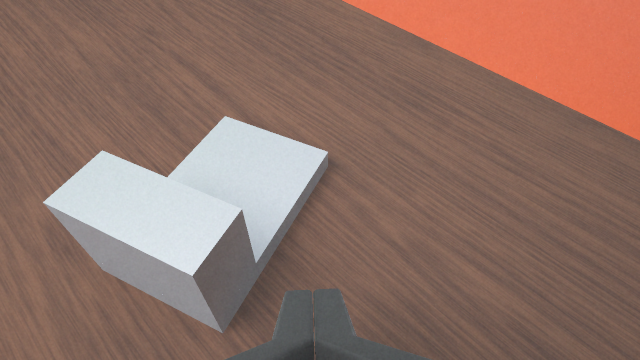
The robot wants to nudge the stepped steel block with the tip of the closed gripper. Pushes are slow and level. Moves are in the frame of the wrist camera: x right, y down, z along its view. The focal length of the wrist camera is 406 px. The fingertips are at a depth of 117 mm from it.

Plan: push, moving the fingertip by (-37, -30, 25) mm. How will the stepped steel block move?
It slides along with almost no turn.
